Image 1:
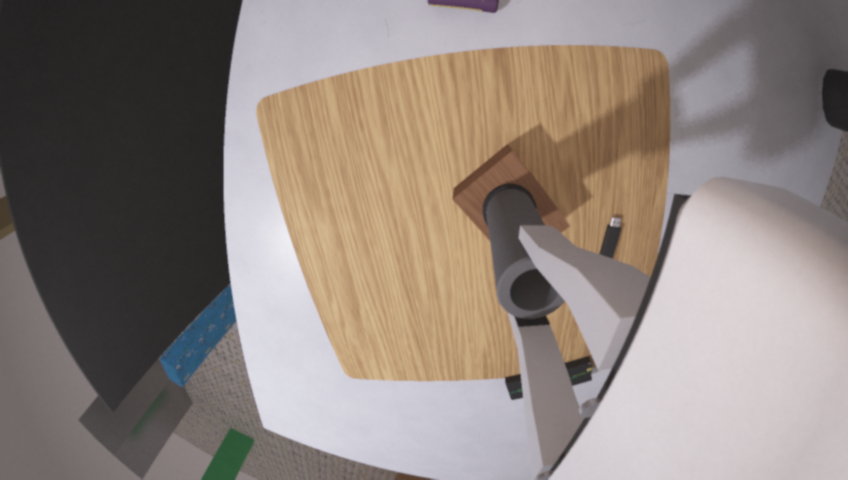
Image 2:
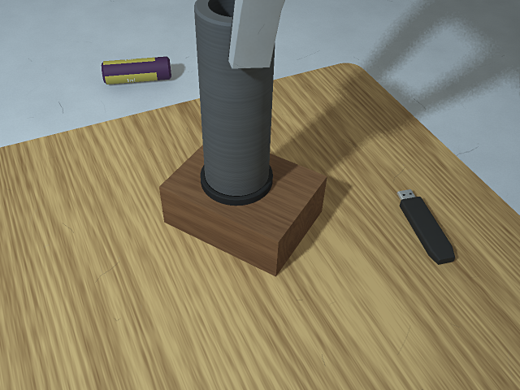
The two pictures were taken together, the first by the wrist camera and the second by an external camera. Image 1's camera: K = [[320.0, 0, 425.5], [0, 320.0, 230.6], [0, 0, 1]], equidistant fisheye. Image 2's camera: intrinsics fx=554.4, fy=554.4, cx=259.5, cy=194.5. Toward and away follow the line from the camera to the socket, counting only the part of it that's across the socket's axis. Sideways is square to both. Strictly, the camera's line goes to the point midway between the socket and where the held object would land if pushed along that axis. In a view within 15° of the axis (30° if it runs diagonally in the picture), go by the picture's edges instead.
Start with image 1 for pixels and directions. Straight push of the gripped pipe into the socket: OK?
Yes. It's lined up and straight, so guide it straight in.
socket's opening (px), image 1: (510, 211)
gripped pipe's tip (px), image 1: (510, 212)
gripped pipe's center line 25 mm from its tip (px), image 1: (515, 228)
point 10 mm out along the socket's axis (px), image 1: (512, 218)
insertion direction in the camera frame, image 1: [0.12, -0.42, 0.90]
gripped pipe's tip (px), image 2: (236, 173)
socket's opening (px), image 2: (236, 173)
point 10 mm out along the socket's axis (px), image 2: (236, 157)
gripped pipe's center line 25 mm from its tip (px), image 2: (236, 130)
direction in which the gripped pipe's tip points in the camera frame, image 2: [-0.02, 0.71, 0.71]
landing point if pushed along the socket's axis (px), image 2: (236, 173)
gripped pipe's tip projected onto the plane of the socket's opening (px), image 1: (510, 211)
